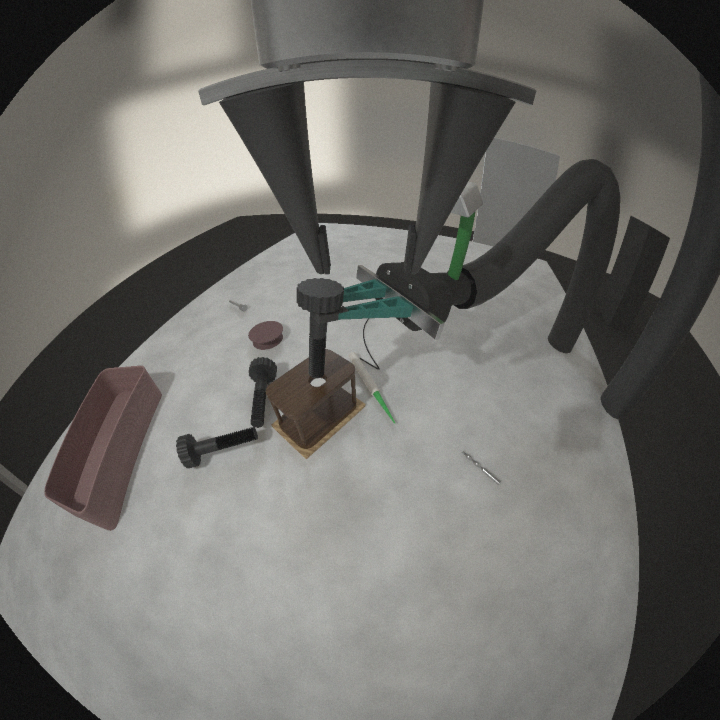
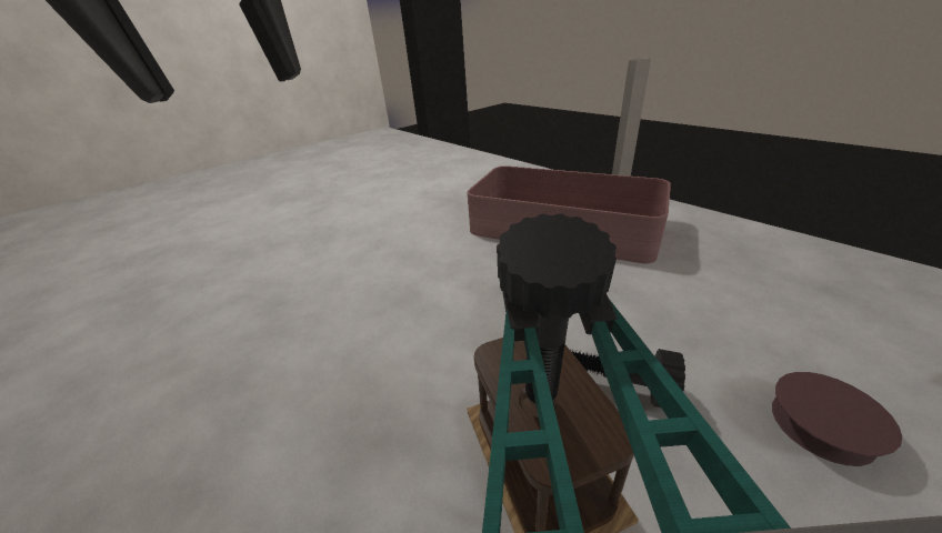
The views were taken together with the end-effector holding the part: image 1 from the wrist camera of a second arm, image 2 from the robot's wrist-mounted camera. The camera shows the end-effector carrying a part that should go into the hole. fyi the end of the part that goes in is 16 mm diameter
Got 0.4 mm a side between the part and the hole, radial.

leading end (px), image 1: [316, 373]
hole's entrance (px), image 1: [317, 379]
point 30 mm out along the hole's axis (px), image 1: [313, 357]
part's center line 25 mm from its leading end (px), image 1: [317, 353]
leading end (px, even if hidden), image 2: [541, 391]
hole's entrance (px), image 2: [537, 400]
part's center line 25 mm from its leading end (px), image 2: [543, 363]
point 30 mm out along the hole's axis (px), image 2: [539, 359]
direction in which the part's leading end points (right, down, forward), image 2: [0.08, 0.74, 0.67]
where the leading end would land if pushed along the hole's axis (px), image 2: [540, 400]
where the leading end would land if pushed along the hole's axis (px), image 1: [317, 378]
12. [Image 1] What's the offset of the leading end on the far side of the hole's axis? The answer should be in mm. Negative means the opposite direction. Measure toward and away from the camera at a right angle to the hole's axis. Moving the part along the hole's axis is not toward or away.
1.5
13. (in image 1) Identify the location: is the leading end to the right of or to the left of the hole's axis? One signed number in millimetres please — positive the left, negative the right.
0.1
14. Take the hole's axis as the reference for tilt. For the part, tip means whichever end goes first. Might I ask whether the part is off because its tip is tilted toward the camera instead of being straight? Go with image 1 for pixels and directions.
Yes
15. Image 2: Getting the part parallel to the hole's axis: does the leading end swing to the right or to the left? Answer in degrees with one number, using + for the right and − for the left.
1
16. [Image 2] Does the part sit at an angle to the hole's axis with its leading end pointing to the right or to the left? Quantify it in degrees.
1° left
